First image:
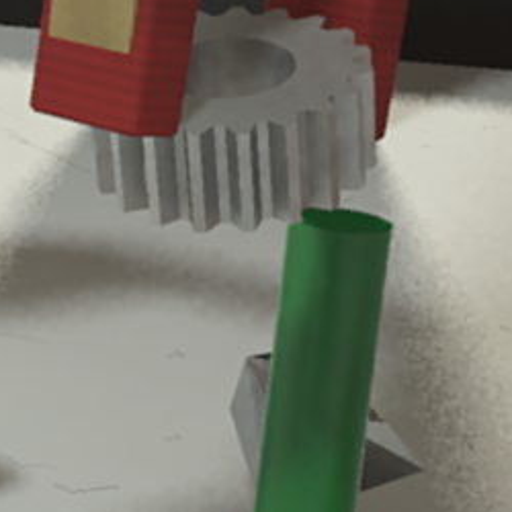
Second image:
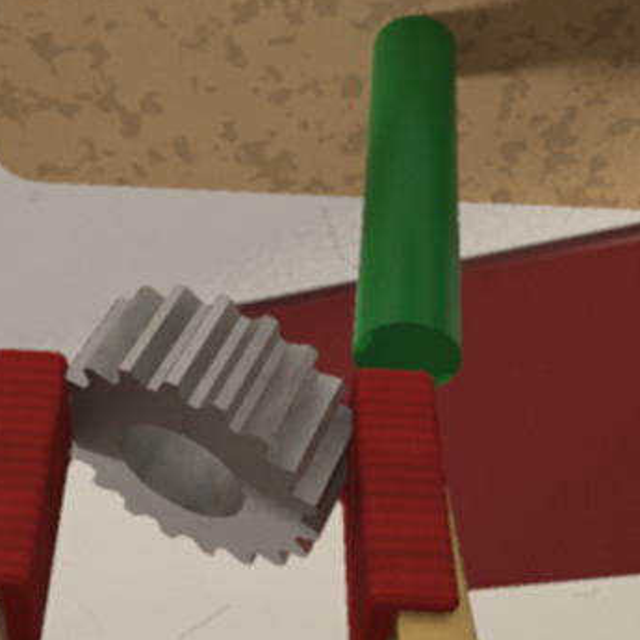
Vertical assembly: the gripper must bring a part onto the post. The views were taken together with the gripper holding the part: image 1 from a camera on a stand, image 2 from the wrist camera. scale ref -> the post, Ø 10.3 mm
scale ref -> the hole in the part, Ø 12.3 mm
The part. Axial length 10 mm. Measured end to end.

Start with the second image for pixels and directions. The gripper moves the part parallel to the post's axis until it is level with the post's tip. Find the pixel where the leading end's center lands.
[239, 328]
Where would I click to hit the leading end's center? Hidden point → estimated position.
[230, 387]
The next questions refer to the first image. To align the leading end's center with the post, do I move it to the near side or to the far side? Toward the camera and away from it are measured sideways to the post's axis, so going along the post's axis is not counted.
Far side
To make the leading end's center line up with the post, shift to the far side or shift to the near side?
Far side
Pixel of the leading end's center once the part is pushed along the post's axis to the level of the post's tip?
[225, 235]
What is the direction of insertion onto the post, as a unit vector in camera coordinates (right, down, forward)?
[-0.10, 0.98, 0.20]
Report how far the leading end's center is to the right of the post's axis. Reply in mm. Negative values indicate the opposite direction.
-10.7
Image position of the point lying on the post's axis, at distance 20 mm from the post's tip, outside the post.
[365, 18]
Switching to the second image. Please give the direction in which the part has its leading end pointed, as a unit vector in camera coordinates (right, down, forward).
[0.44, -0.65, 0.61]
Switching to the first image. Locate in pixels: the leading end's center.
[234, 161]
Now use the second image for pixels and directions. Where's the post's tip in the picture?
[407, 357]
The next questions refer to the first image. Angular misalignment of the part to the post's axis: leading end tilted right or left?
Right
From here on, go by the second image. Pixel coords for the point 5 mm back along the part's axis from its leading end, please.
[204, 430]
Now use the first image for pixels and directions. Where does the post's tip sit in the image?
[340, 219]
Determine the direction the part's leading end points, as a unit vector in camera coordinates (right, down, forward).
[0.08, 0.88, 0.46]
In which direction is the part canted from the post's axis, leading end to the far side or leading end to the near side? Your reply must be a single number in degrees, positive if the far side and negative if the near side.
17.2
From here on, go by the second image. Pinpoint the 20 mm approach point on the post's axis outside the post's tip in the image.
[402, 546]
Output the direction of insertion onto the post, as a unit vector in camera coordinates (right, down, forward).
[0.13, -0.69, 0.71]
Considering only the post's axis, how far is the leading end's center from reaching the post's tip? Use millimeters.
7.1 mm
